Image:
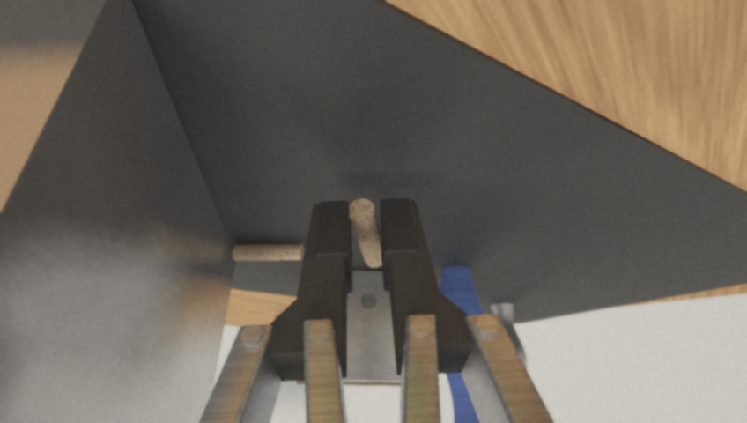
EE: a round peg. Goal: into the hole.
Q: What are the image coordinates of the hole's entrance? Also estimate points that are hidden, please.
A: [368, 300]
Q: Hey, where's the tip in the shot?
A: [375, 257]
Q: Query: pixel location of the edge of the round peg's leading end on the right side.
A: [385, 256]
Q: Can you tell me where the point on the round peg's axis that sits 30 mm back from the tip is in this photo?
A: [363, 217]
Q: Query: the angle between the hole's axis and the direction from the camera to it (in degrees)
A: 12.5°
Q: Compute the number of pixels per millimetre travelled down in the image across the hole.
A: 1.7
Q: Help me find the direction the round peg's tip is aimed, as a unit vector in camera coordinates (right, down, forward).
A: [0.14, 0.52, 0.85]
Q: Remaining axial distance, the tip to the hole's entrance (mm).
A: Hard to tell from nearly end-on: roughly 79 to 103 mm. A look from the side would settle it.
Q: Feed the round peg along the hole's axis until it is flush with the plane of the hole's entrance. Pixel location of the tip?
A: [373, 304]
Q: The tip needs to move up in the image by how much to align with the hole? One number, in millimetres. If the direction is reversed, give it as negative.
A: 2.0
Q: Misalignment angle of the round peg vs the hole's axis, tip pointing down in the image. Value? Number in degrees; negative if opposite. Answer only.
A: 5.8
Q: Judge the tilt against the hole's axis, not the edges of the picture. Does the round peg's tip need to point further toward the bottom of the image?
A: No
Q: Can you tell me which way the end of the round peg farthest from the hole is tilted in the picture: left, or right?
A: Left
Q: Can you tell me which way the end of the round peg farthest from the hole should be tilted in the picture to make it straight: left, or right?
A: Right
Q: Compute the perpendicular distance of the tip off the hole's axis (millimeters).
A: 3.4 mm
